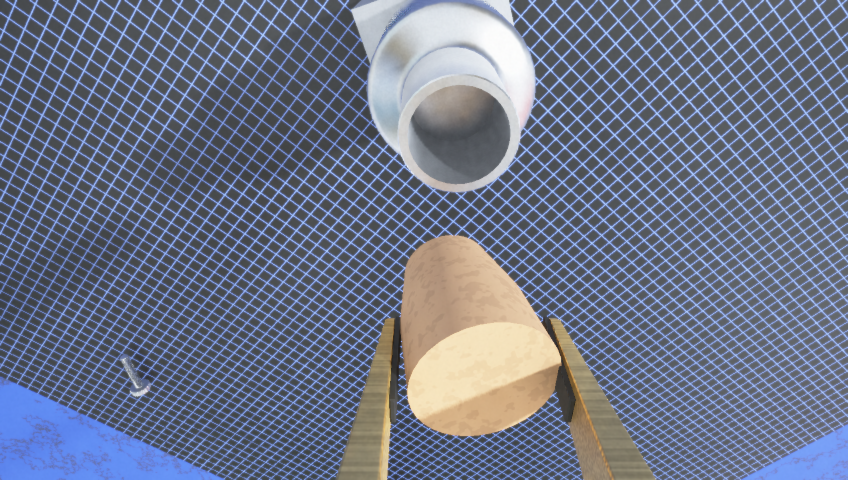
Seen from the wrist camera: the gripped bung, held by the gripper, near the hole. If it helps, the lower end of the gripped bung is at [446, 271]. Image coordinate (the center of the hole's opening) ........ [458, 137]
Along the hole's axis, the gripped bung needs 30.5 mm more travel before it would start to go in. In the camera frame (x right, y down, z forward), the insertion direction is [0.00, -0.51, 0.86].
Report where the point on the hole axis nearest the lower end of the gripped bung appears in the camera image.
[466, 182]
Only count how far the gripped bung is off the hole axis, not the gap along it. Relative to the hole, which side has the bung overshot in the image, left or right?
Left
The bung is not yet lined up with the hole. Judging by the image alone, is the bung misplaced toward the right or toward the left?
Toward the left
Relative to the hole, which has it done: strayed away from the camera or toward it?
away
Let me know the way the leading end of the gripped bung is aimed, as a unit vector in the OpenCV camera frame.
[-0.16, -0.52, 0.84]
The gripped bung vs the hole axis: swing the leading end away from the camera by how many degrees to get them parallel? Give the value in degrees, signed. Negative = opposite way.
+2.0
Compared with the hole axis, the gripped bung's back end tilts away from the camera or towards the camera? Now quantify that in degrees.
2.0 degrees away
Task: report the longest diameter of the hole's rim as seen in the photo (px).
103
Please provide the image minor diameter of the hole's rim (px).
98
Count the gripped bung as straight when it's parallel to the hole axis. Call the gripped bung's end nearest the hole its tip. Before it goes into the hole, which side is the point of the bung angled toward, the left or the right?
It's angled toward the left.
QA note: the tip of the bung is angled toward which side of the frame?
Left
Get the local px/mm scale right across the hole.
3.6
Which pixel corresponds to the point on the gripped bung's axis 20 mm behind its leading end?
[464, 323]
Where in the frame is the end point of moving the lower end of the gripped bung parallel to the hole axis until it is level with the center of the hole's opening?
[442, 215]
